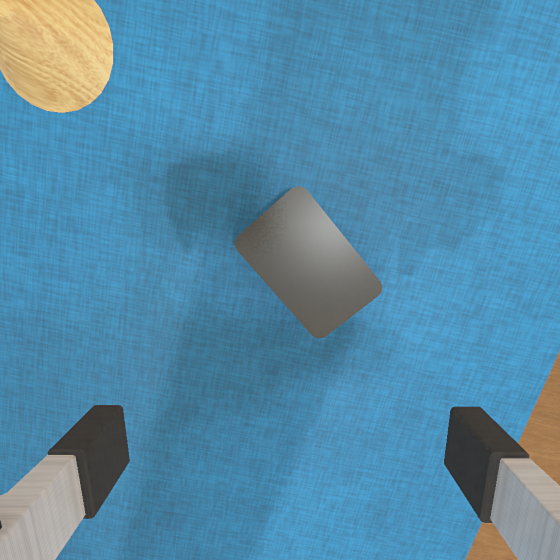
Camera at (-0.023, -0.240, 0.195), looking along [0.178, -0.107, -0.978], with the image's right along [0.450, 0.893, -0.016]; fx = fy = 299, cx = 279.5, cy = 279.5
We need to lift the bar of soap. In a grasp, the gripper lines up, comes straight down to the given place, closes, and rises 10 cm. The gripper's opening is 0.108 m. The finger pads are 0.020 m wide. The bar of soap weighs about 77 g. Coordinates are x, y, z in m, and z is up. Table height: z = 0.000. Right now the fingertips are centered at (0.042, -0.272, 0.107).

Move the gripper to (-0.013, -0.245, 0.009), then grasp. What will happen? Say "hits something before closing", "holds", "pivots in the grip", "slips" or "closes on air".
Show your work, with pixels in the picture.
Open fingertips: (196, 235) and (372, 234)
Their height above the table: 0.009 m
Way in: clear.
The fingers overlap it by 0.014 m from their tips.
Width at the pads: 0.068 m
Once gripped, the pads press on it about 15° from head-on.
Weight: about 77 g
Center of mass: (307, 263), 0.019 m horizontally from the middle of where it's gripped
The pads can hold that.
Answer: holds

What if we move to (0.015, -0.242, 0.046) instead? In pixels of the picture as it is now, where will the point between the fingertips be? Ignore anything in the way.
(313, 286)

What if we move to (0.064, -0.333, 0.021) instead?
(216, 403)
